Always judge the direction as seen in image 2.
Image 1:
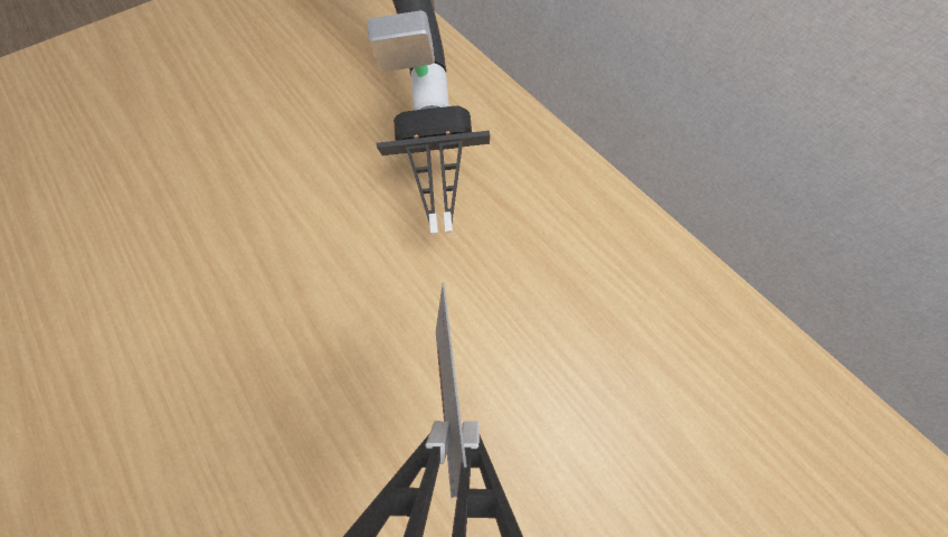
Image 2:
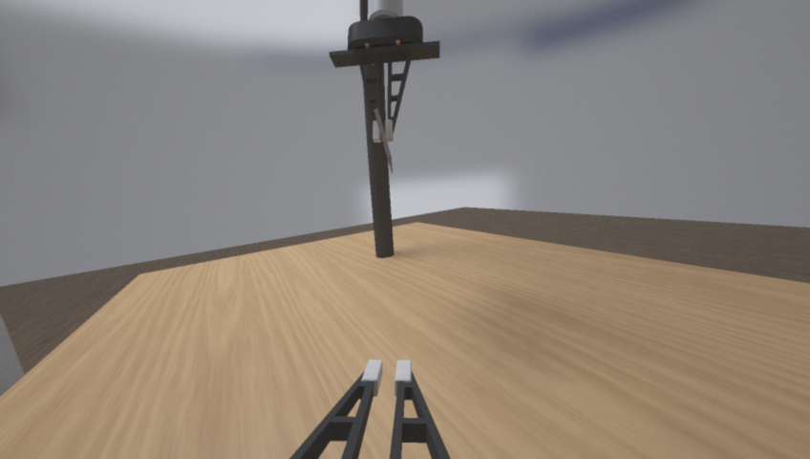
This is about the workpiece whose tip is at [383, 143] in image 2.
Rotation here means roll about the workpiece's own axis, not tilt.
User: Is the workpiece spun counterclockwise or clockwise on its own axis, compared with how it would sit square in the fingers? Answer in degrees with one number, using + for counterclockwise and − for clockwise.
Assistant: 11
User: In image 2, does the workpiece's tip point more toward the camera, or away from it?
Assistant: toward
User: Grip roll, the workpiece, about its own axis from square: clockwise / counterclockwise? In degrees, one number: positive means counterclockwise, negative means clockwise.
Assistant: 11
